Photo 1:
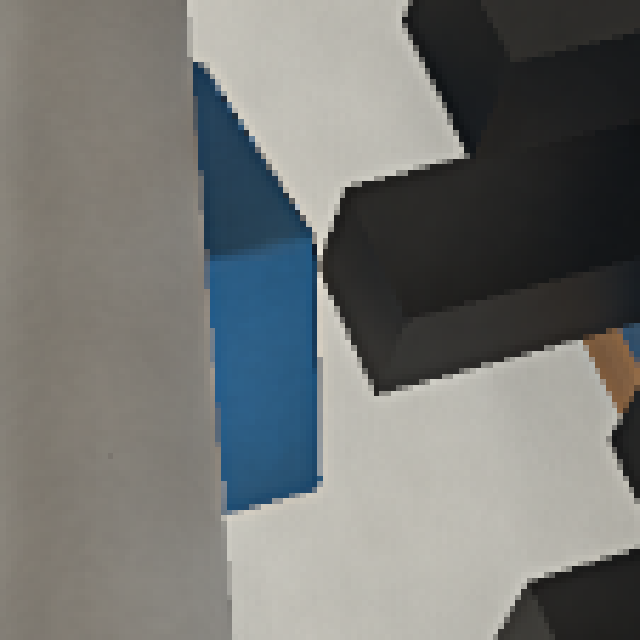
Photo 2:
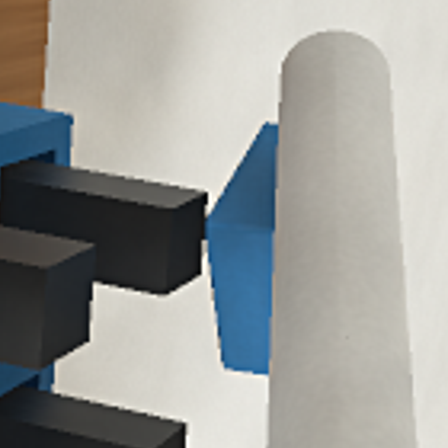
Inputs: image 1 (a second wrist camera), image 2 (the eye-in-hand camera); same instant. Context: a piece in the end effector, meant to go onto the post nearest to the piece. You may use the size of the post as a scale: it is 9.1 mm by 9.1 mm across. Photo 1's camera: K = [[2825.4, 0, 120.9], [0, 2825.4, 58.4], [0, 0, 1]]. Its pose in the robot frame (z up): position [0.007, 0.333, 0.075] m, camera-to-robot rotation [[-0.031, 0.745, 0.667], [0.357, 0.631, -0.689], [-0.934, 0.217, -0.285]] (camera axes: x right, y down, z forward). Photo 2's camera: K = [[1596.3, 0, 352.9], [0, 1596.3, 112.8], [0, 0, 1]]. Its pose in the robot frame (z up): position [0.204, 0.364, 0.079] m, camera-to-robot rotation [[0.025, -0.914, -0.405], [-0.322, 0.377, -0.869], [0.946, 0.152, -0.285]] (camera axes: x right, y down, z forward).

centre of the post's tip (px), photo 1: x=360, y=292
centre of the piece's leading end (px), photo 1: x=261, y=272
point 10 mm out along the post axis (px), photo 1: x=200, y=334
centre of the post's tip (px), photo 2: x=187, y=243
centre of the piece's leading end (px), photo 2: x=243, y=243
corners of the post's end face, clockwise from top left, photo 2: x=172, y=208, x=208, y=191, x=200, y=275, x=164, y=296
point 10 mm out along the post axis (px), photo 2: x=278, y=260
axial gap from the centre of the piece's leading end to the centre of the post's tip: 5 mm
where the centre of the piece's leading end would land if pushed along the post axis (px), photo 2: x=198, y=235
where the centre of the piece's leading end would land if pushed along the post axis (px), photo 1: x=340, y=251
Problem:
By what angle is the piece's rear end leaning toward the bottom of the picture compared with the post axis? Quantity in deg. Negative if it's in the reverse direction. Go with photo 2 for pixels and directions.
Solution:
-3.3
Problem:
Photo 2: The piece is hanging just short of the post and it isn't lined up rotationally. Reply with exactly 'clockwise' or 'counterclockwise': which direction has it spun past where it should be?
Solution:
counterclockwise
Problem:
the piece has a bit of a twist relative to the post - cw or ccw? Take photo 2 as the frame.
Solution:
ccw
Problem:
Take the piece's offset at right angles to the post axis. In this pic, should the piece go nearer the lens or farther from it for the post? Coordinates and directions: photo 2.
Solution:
Nearer
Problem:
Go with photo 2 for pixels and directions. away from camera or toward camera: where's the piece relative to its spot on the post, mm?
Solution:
away from camera, 3 mm
